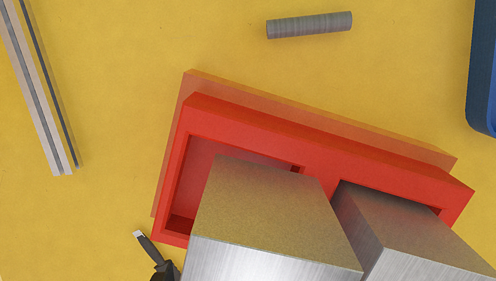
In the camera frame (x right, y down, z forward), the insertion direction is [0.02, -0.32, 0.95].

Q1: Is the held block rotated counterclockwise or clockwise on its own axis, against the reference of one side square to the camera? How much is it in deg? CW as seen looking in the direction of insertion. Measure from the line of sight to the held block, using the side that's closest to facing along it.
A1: clockwise, 16 deg
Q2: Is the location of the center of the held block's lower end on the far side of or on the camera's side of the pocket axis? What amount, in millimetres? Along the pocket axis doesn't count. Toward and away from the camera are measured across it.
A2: far side, 2.8 mm
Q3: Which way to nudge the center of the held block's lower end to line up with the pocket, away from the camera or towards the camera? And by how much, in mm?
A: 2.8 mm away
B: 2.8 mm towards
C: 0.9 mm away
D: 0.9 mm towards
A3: B
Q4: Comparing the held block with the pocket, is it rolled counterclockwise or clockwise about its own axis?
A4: counterclockwise
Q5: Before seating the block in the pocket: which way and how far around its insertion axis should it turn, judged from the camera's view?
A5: clockwise 3°
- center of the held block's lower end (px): (253, 209)
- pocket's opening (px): (229, 201)
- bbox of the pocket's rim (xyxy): [163, 135, 301, 257]
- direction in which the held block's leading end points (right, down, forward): [0.02, -0.32, 0.95]
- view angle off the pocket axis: 32 deg
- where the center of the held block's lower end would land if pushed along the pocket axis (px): (253, 206)
